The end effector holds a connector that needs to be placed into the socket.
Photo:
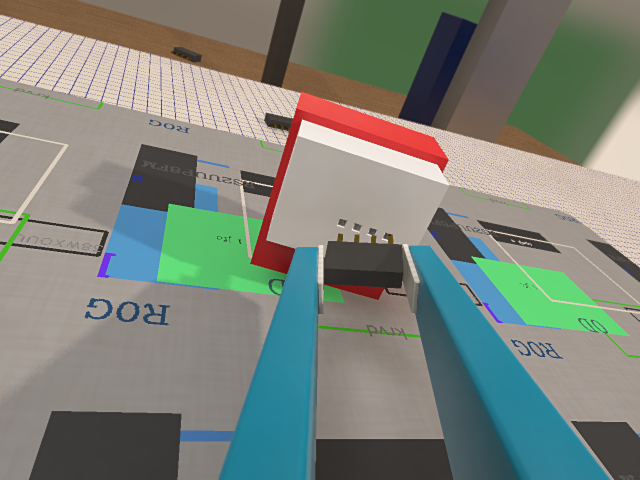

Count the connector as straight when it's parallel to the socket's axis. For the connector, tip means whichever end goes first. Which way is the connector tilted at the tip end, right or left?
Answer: Right

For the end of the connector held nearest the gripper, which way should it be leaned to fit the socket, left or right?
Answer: right

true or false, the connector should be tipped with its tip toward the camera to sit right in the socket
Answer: false

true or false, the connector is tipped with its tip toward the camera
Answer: true

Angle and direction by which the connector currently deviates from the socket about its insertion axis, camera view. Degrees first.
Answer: 20° counterclockwise
